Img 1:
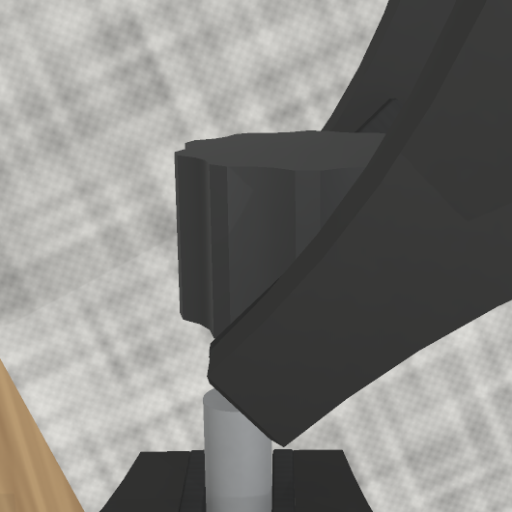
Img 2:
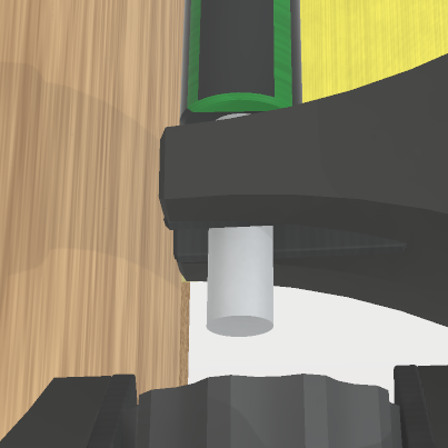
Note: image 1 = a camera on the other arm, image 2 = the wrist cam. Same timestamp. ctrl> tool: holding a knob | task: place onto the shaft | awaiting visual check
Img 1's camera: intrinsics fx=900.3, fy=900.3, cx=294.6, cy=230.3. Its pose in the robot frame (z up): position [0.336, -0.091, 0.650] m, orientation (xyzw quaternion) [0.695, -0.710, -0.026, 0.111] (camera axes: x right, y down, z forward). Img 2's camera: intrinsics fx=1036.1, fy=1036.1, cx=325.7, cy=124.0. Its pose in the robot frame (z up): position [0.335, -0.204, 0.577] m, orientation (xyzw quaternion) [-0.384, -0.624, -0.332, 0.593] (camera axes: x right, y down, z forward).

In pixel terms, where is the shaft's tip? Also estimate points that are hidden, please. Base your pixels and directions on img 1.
(237, 397)
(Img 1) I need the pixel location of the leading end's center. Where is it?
(312, 304)
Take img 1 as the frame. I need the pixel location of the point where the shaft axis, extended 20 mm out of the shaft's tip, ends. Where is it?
(233, 214)
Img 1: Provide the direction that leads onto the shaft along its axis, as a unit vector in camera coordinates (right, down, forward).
[0.00, 0.97, 0.23]
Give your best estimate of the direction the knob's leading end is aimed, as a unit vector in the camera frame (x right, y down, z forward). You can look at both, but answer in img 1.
[0.00, 0.97, 0.23]
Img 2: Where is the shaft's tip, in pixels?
(240, 326)
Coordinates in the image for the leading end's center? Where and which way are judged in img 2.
(262, 411)
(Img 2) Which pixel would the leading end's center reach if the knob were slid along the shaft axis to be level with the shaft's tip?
(262, 301)
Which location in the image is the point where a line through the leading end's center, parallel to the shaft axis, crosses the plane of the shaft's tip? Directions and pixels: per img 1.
(312, 407)
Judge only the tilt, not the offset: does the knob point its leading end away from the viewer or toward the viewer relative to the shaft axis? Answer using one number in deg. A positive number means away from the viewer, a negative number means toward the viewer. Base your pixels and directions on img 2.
0
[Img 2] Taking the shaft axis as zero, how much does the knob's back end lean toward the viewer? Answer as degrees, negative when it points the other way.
0
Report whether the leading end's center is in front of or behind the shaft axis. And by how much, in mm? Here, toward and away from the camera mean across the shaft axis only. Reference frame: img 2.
8.0 mm in front
